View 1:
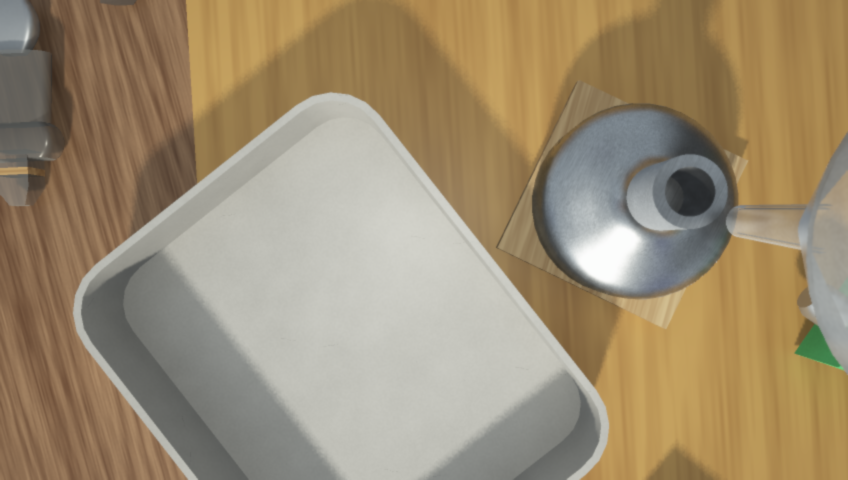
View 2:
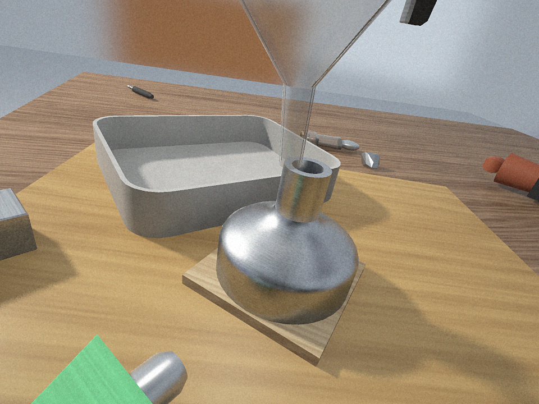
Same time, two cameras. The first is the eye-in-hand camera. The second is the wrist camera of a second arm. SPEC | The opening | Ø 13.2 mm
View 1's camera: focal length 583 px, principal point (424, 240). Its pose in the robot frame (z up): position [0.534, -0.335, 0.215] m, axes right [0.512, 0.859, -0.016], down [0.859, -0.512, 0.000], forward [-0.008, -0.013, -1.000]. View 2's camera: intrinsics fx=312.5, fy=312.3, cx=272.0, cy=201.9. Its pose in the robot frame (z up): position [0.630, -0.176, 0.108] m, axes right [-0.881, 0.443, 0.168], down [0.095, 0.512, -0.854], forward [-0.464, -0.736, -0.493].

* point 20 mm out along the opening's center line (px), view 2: (320, 117)
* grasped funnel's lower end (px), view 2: (290, 164)
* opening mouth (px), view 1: (690, 191)

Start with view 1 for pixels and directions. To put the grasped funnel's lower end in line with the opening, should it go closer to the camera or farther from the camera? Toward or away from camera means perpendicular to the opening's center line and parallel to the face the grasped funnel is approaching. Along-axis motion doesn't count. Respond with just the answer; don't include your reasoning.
closer

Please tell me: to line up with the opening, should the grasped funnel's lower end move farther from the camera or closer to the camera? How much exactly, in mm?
closer, 10 mm

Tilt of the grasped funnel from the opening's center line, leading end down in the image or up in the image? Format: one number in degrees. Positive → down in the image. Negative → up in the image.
-5

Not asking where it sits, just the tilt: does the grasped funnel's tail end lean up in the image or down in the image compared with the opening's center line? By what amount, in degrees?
down, 5 degrees
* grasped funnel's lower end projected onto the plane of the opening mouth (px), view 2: (287, 174)
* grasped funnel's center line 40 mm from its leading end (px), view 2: (304, 41)
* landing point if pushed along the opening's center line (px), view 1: (733, 221)

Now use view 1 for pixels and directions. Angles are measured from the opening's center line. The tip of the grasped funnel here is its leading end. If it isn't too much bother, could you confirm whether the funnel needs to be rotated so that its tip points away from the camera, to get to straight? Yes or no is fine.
Yes

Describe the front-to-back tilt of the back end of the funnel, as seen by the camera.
Leaning away from the camera
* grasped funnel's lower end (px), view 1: (741, 221)
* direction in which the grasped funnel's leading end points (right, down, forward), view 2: [-0.08, 0.83, 0.55]
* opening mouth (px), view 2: (308, 166)
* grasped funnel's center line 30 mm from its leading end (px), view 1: (829, 229)

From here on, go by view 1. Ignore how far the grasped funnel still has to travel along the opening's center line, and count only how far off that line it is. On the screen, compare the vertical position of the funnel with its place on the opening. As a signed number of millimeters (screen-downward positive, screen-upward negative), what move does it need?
-9 mm

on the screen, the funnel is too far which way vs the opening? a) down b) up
a
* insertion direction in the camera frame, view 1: [0.02, 0.00, 1.00]

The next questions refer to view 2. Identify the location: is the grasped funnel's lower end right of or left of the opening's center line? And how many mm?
left, 7 mm
